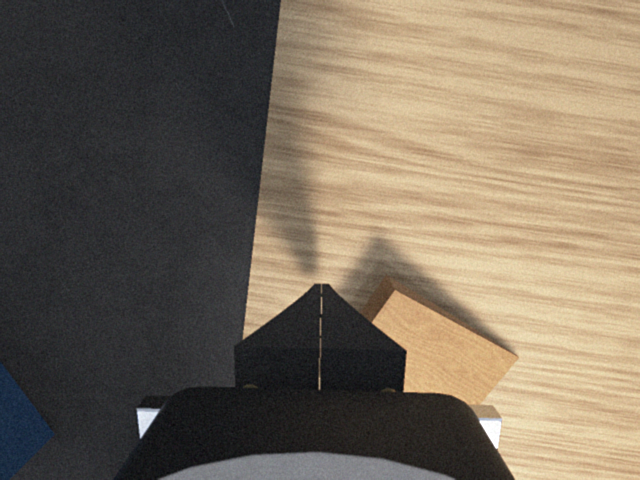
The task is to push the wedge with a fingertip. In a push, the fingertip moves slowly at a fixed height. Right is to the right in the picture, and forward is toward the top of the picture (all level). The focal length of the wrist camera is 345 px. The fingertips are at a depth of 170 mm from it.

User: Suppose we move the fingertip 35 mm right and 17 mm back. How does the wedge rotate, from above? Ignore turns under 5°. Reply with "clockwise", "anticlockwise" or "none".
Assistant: none

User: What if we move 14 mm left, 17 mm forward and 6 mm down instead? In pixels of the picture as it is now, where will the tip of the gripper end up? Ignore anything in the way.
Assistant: (293, 263)

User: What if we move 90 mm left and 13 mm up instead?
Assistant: (124, 310)
